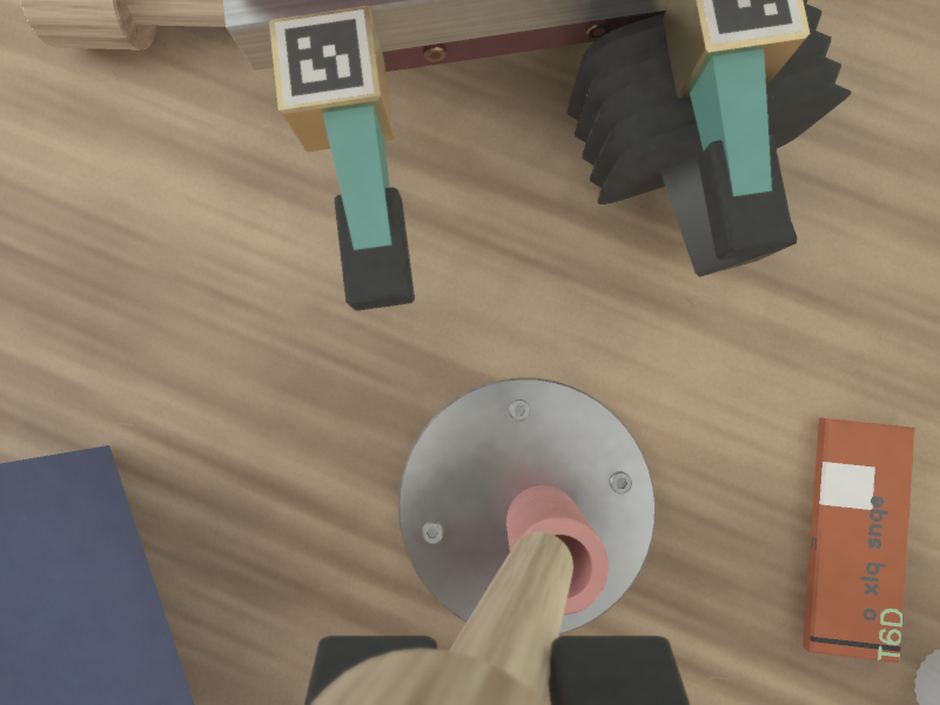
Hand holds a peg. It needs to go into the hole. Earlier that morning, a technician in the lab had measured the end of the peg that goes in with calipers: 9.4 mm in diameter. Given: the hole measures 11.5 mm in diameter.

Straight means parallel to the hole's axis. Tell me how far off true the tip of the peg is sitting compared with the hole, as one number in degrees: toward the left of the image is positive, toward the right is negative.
-11°
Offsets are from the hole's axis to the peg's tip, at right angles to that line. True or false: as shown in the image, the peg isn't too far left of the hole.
False
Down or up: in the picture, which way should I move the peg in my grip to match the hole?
down
